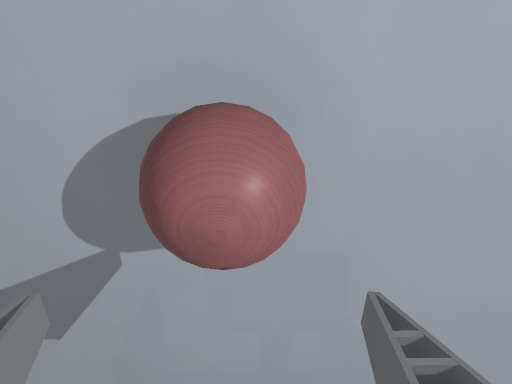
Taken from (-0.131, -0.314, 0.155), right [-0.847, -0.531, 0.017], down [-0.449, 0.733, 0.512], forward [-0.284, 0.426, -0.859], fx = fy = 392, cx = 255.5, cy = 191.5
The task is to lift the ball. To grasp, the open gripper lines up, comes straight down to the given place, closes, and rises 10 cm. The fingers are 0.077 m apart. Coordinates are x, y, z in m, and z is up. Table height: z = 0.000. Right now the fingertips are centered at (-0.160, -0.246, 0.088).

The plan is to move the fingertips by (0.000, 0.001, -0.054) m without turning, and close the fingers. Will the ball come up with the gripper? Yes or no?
Yes

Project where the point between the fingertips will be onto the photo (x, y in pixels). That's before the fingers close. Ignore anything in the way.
(218, 195)

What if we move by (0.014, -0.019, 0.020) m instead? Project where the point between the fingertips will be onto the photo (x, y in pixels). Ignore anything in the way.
(175, 301)

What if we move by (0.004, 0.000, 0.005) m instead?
(188, 320)
